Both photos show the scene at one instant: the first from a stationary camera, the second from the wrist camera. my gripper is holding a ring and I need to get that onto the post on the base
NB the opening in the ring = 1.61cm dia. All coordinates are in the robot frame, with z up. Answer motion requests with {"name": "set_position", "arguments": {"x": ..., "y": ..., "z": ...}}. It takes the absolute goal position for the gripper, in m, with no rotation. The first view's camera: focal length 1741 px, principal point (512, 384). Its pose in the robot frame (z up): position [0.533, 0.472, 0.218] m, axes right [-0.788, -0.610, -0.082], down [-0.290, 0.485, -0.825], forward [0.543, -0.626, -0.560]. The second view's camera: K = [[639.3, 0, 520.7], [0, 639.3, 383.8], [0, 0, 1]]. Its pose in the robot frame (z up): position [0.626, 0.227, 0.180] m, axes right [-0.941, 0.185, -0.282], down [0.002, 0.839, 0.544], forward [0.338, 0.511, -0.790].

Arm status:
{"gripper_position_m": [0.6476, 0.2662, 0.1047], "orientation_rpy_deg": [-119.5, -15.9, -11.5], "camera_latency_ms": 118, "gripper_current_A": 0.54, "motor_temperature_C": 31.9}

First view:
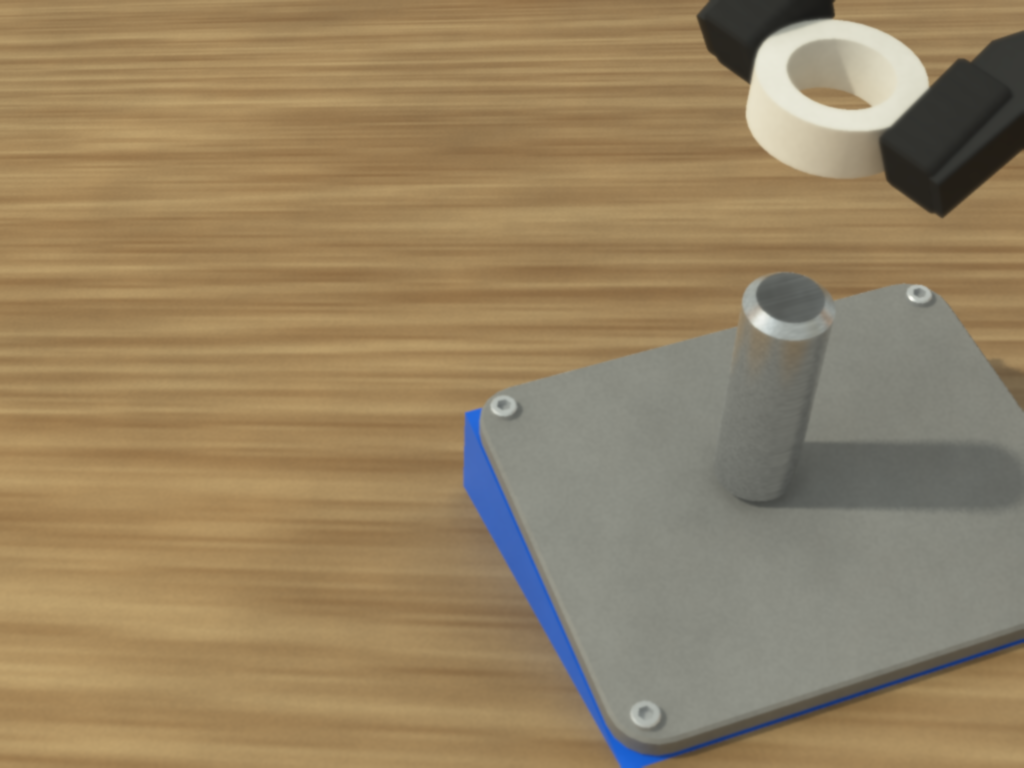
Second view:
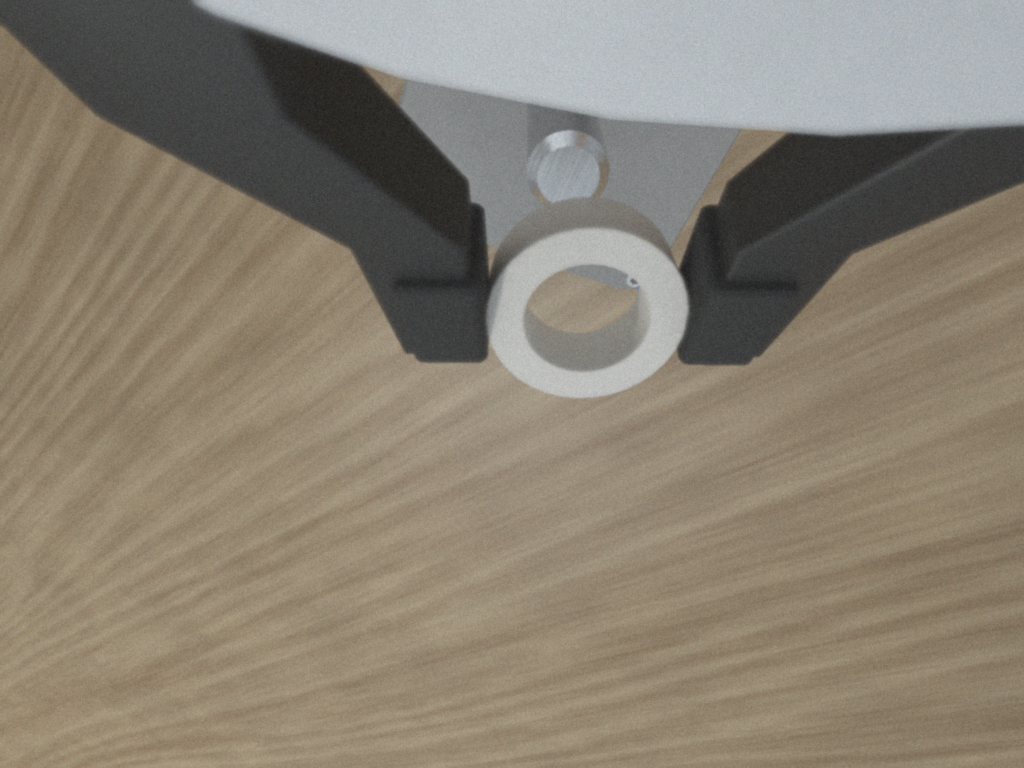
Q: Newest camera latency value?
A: 118 ms
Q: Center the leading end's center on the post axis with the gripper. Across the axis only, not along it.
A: {"name": "set_position", "arguments": {"x": 0.6477, "y": 0.2670, "z": 0.1046}}
